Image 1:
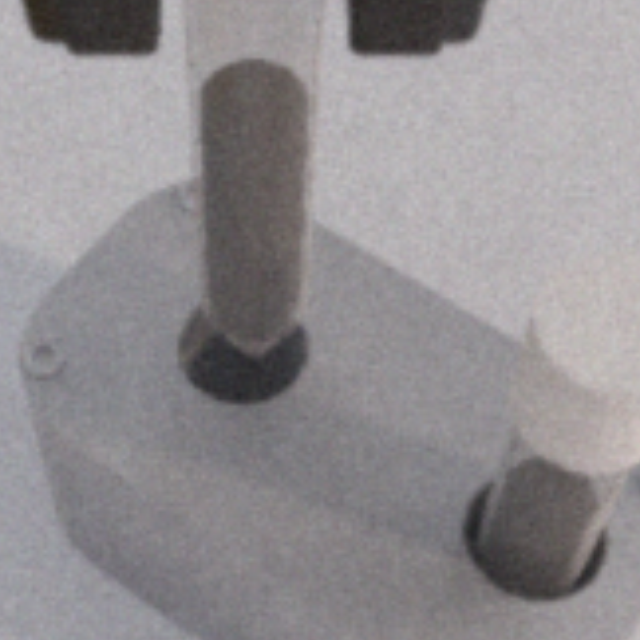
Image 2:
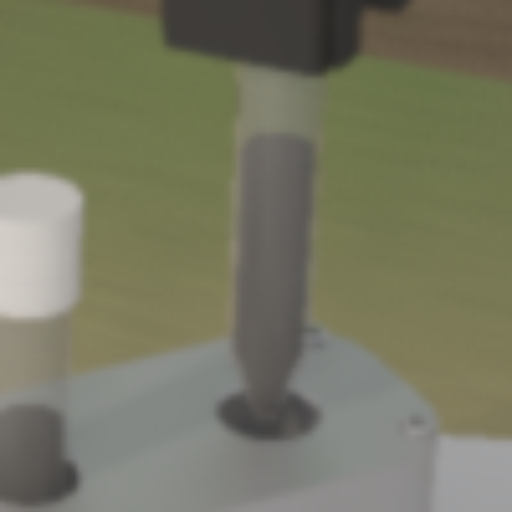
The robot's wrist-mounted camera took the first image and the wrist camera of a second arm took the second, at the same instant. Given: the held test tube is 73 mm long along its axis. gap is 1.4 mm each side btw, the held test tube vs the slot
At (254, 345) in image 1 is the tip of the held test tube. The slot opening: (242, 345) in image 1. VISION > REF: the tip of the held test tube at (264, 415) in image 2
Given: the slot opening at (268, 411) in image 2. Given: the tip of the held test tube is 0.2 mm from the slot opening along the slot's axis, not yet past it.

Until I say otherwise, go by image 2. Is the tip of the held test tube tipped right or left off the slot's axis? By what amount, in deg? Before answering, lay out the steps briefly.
Tip at (264, 415)
30 mm back along its center line: (274, 219)
If it were straight, that would be at (274, 219)
The difference has a component of 0.1 px right
At about 7.77 px/mm, that's 0.1 / 7.77 = 0.0 mm
Its upper end leans asin(0.0 / 30) = 0° that way
Final answer: 0 degrees
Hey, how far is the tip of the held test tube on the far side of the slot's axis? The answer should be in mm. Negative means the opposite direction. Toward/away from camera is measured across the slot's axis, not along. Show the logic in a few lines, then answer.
Image 2: tip at (264, 415), slot at (268, 411)
Image 1: tip at (254, 345), slot at (242, 345)
Let g be the gap along the axis, d the offset away from image 2's camera, and s the offset to the right in image 2
s ≈ -0.5 mm
In image 2 it looks -0.5 mm out along the axis: 0.85 g + 0.53 d = -0.5
In image 1 it looks 1.2 mm across the axis (right is positive): -0.94 d - 0.35 s = 1.2
Solving: g = 0.1 mm, d = -1.1 mm
Final answer: -1.1
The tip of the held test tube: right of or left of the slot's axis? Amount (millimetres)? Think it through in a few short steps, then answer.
Tip at (264, 415), slot at (268, 411)
Gap along the axis ≈ 0.2 mm
Pushed straight in, it lands at (264, 416)
Its miss has a component of 3.6 px left
Scale that way ≈ 7.44 px/mm
Offset = 3.6 / 7.44 = 0.5 mm
Final answer: 0.5 mm left
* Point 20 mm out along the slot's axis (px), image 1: (240, 239)
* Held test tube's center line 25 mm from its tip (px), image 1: (254, 208)
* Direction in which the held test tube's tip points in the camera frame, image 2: [0.02, 0.90, 0.43]
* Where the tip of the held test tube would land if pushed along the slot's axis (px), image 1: (254, 345)
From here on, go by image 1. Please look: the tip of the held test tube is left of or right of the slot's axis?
Right
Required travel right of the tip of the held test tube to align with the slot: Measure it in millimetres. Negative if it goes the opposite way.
-1.2
